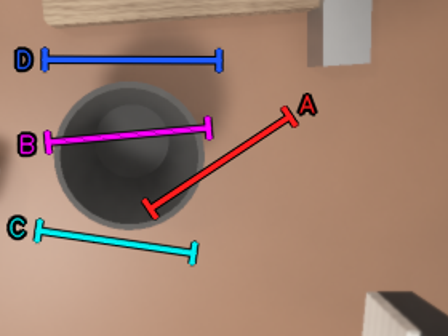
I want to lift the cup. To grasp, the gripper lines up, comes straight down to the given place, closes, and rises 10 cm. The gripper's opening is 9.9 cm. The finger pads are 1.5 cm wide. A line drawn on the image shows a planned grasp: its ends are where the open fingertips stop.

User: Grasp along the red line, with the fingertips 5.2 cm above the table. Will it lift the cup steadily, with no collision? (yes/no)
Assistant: no
